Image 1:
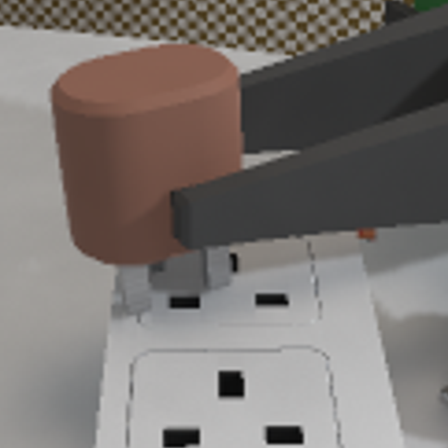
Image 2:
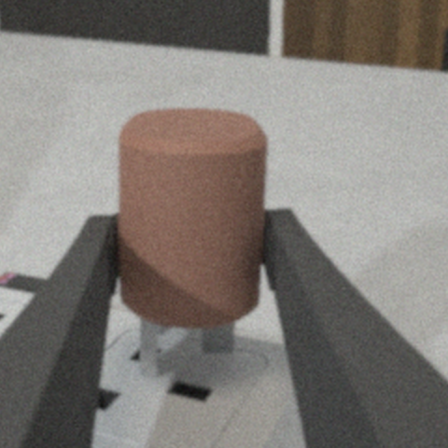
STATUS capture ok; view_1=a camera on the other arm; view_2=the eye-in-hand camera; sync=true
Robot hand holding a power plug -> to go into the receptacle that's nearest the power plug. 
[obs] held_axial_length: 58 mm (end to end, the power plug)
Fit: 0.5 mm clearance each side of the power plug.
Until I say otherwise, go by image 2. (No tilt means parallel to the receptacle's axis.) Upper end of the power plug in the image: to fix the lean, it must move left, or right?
left
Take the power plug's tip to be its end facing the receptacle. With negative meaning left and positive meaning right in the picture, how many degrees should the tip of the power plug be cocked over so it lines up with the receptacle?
2°
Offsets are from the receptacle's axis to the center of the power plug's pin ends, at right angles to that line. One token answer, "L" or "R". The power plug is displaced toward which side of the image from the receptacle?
R
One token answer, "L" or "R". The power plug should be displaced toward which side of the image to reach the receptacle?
L
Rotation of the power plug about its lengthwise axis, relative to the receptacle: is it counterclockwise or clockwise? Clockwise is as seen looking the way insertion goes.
Counterclockwise
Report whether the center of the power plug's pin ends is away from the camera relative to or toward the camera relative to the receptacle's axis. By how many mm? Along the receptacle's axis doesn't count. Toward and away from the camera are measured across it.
Away, 15.0 mm
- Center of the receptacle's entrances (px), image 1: (227, 279)
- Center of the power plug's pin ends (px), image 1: (164, 279)
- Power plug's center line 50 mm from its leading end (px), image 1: (146, 103)
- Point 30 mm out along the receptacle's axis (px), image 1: (226, 179)
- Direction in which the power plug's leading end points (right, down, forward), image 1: [0.00, 0.84, 0.54]
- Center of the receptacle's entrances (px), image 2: (160, 384)
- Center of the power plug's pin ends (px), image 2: (187, 349)
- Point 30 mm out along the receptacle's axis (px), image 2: (157, 267)
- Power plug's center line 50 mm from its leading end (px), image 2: (191, 158)
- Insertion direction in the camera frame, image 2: [0.03, 0.95, 0.32]
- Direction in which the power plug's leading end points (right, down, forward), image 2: [0.00, 0.95, 0.30]
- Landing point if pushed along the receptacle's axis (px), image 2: (187, 351)
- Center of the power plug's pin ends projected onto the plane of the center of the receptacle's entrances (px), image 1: (164, 281)
